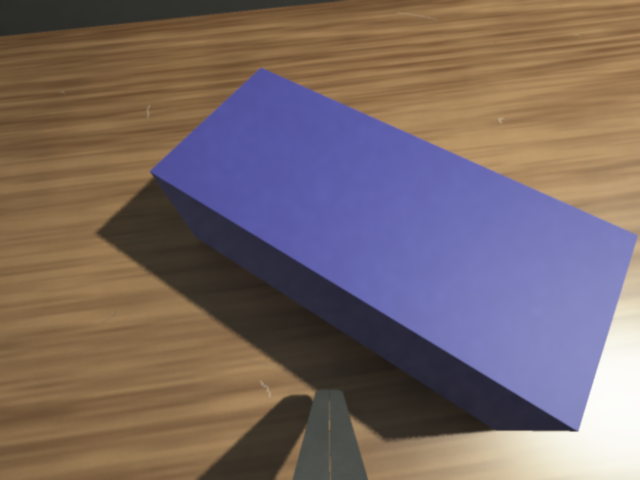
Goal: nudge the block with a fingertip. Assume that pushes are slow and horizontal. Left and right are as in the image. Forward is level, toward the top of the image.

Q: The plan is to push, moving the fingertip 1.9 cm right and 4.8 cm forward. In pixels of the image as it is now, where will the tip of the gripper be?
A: (375, 268)

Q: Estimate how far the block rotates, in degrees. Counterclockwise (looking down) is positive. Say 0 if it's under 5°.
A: 11

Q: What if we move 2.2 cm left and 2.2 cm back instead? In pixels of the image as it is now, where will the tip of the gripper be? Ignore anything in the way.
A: (262, 469)

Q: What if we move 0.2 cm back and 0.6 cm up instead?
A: (329, 400)

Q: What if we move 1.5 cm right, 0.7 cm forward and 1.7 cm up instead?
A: (377, 365)

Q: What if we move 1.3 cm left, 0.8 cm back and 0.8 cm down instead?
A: (293, 421)

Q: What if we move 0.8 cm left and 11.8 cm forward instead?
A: (310, 137)
